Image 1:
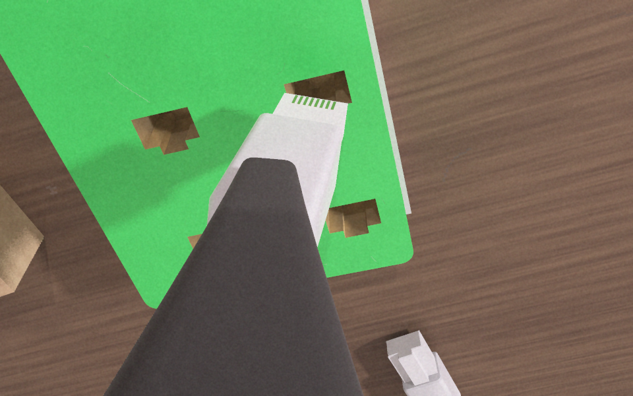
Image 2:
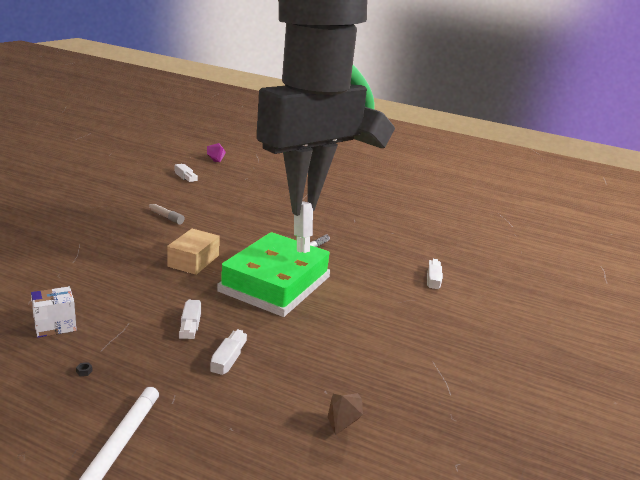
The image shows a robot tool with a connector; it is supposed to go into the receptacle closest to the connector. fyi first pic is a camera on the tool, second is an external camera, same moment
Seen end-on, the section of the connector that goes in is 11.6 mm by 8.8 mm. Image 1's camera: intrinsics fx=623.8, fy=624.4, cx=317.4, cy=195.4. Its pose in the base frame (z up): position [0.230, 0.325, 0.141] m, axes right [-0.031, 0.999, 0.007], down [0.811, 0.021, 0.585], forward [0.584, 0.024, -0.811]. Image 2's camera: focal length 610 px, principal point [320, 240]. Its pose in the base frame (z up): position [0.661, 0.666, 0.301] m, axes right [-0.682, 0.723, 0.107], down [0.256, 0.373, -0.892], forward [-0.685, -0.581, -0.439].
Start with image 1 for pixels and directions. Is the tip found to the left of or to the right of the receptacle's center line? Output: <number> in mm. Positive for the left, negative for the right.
0.8
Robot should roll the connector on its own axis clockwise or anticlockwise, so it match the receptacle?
anticlockwise
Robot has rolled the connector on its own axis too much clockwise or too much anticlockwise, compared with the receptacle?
clockwise
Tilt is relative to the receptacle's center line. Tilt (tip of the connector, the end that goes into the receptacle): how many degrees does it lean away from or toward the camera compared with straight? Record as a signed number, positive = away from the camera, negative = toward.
4°
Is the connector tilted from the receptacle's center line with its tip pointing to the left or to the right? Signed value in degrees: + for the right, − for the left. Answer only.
10
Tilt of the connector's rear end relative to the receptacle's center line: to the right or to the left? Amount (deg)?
left, 10°
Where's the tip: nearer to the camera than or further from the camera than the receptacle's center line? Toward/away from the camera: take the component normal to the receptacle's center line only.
nearer
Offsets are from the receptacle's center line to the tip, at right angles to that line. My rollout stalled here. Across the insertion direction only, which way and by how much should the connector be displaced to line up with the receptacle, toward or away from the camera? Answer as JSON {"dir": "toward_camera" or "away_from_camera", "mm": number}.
{"dir": "away_from_camera", "mm": 1.8}
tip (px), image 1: [314, 114]
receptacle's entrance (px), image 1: [318, 93]
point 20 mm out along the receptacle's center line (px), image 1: [319, 145]
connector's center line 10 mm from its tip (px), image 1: [304, 138]
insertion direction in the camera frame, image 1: [-0.01, -0.58, 0.81]
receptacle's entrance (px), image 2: [301, 262]
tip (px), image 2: [303, 250]
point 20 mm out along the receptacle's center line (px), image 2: [303, 244]
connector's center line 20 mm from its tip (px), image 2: [303, 230]
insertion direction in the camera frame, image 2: [-0.11, 0.89, 0.44]
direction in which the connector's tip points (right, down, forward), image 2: [-0.02, 0.96, 0.28]
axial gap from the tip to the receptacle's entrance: 11.9 mm
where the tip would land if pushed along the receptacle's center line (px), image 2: [301, 262]
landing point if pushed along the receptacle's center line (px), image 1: [314, 85]
